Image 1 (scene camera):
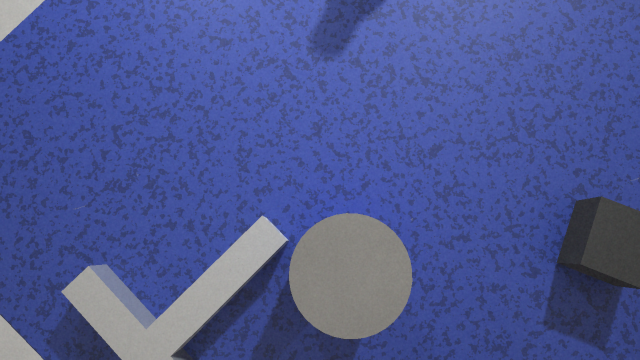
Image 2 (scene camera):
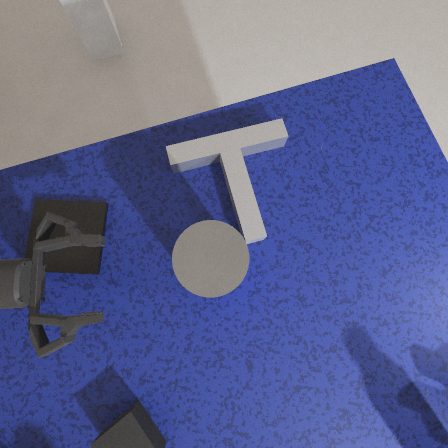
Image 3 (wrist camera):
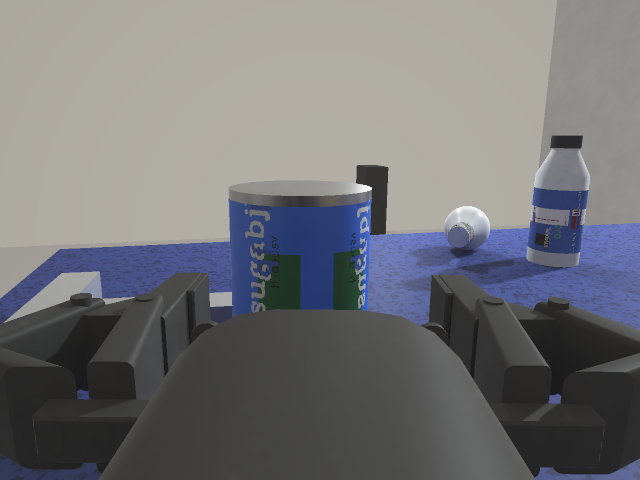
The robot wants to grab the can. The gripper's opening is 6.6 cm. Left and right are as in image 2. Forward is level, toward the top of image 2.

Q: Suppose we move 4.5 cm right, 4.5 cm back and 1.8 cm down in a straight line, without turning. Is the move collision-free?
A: Yes
